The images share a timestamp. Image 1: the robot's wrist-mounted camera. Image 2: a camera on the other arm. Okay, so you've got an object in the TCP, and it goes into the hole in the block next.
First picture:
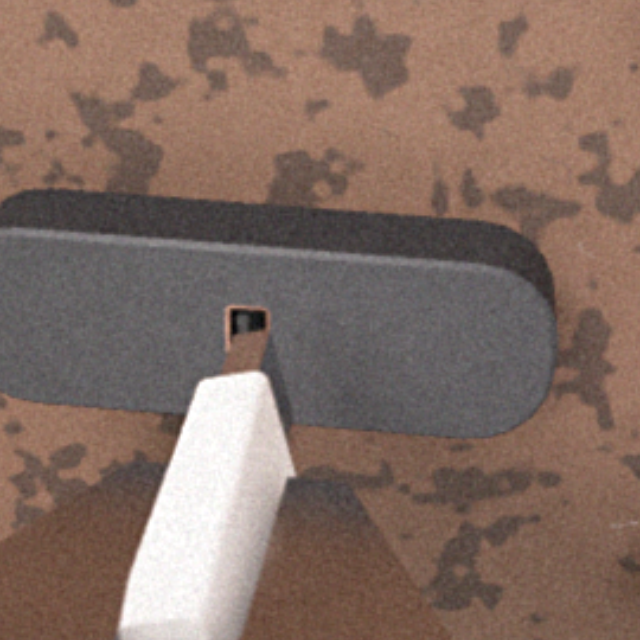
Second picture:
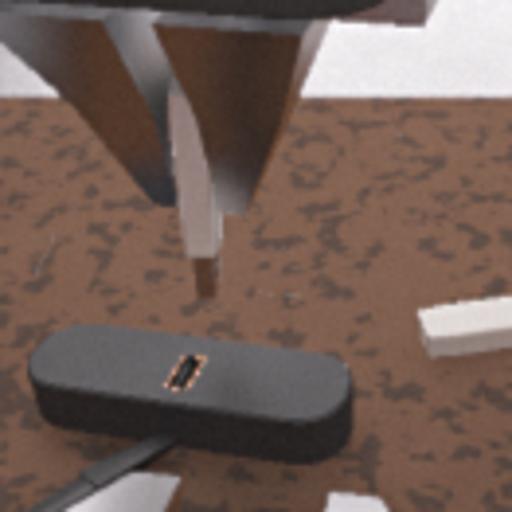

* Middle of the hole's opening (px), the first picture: (248, 349)
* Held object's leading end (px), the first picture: (263, 375)
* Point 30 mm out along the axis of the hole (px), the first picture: (201, 481)
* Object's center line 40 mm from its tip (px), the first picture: (202, 601)
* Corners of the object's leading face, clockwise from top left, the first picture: (232, 334), (269, 328), (294, 415), (258, 421)
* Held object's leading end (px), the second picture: (209, 286)
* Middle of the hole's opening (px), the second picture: (185, 371)
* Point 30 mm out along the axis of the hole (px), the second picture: (167, 268)
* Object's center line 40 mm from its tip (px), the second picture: (193, 128)
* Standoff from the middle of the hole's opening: 20.4 mm
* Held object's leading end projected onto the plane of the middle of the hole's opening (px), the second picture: (219, 353)
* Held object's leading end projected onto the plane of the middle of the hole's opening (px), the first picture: (289, 295)
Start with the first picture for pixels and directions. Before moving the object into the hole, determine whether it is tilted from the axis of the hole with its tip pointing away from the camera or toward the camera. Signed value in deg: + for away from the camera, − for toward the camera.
1
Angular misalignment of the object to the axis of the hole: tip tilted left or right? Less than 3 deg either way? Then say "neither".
neither
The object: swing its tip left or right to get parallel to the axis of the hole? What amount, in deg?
Right, 1 deg
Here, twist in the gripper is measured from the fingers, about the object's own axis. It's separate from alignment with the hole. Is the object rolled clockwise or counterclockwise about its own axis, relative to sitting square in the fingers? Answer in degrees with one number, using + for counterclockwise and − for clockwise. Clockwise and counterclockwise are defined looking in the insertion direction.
16
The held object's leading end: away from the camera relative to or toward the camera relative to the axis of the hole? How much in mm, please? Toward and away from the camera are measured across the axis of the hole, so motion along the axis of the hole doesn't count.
Toward, 10.0 mm
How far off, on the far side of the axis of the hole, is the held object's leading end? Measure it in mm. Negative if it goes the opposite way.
-10.0
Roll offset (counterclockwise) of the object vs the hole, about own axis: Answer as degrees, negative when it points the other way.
14
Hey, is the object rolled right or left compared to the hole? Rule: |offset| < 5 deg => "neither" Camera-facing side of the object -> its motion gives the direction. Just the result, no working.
Left
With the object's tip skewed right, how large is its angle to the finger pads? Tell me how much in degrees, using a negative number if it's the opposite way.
-2
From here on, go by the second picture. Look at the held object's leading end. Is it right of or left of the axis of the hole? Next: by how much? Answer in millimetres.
Right, 8.9 mm
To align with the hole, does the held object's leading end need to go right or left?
Left
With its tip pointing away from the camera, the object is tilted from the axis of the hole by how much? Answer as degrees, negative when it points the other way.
0
